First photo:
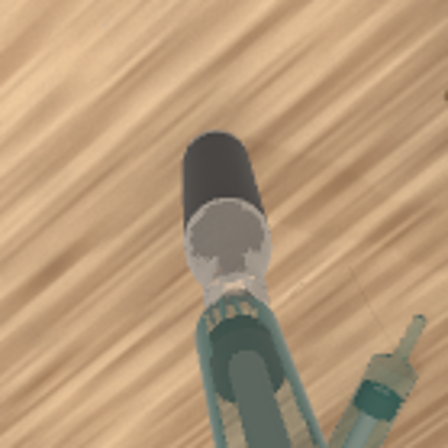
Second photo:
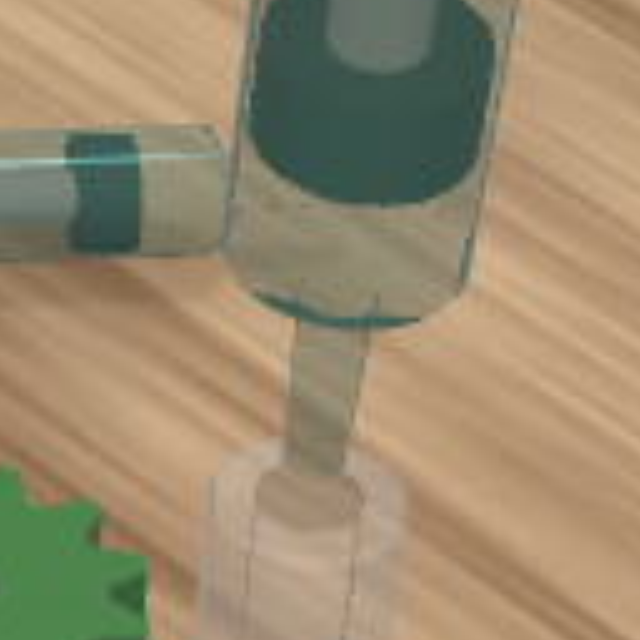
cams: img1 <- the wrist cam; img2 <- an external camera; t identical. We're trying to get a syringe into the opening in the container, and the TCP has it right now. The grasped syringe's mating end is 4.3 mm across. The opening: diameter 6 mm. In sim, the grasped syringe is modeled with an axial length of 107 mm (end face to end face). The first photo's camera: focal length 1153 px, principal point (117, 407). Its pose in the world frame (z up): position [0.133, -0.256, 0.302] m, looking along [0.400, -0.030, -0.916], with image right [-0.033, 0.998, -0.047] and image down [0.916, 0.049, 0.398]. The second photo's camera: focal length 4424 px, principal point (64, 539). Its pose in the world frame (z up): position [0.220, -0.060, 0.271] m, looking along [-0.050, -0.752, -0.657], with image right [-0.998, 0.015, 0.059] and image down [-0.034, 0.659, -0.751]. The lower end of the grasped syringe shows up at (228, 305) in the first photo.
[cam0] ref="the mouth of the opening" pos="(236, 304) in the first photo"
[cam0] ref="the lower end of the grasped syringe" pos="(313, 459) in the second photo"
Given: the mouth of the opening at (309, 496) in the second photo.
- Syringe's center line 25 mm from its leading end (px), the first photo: (243, 357)
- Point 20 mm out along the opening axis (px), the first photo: (242, 345)
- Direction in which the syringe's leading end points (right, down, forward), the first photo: [0.00, -0.39, 0.92]
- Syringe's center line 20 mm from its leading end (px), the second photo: (356, 176)
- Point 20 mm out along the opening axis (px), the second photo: (347, 203)
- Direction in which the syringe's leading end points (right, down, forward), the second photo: [-0.07, 0.72, 0.69]
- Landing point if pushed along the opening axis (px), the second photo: (310, 479)
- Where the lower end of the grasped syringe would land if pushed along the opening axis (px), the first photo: (228, 303)
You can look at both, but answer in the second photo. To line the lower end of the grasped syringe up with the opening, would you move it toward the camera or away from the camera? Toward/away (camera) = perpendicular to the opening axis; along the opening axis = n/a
Toward
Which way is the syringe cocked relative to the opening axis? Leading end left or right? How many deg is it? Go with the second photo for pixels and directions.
Left, 1°
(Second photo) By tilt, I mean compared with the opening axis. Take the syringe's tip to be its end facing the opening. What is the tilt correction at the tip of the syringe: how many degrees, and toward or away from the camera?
3° toward the camera
